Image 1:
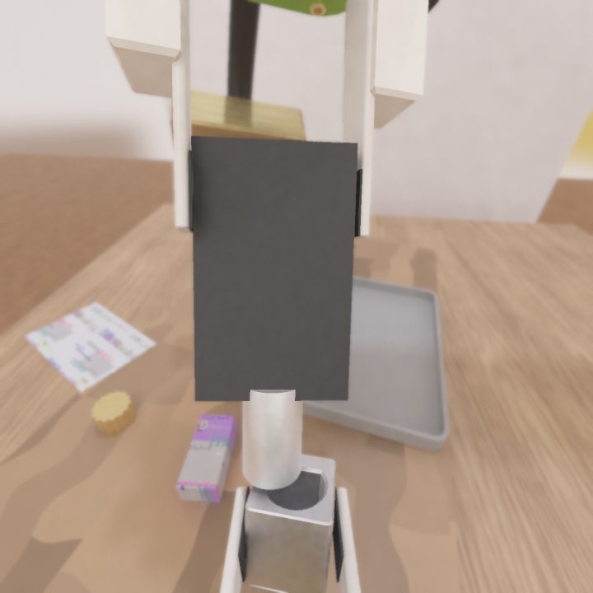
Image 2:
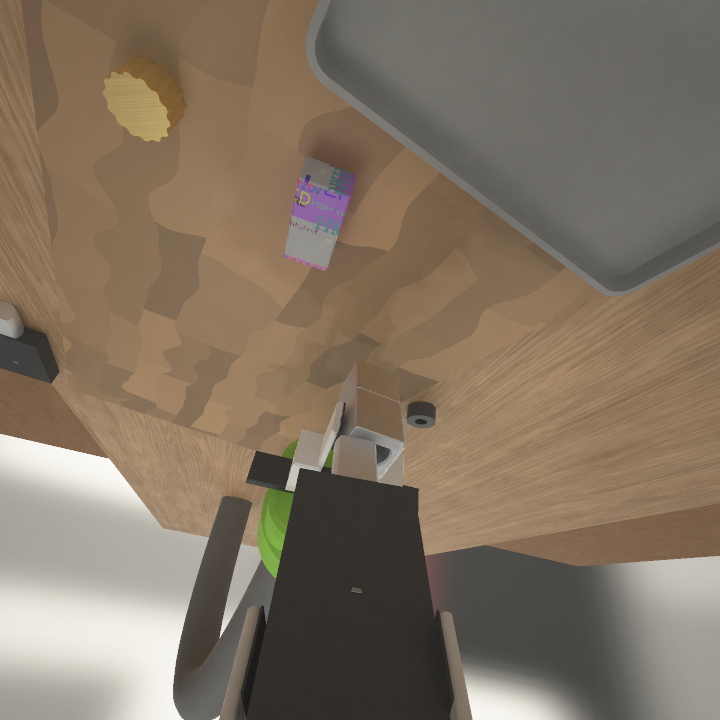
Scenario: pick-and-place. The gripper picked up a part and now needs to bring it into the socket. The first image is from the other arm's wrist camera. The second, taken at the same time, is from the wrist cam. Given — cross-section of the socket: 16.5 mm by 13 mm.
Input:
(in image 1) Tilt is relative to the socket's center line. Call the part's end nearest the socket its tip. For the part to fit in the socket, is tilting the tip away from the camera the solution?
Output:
Yes

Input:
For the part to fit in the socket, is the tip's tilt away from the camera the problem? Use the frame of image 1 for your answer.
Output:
No

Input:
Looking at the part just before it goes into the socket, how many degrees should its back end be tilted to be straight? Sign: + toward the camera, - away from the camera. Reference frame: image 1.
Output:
+7°

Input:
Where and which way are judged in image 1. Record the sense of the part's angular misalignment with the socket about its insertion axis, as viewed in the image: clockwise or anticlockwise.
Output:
anticlockwise

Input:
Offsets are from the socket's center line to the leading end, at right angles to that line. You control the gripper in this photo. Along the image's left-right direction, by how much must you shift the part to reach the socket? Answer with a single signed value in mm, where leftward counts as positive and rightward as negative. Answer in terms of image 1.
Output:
-6.4 mm

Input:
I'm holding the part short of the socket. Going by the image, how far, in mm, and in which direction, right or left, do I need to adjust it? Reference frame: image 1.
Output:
6.4 mm, right

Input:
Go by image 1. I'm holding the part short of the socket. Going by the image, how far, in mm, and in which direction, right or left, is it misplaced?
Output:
6.4 mm, left

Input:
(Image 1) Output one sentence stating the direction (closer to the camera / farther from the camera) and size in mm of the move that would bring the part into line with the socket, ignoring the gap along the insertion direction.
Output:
Move it 2.5 mm closer to the camera.

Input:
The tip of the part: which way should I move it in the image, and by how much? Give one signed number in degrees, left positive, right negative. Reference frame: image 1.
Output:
2°

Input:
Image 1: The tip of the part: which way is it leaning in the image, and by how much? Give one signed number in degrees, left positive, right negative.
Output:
-2°

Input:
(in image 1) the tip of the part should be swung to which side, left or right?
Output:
left
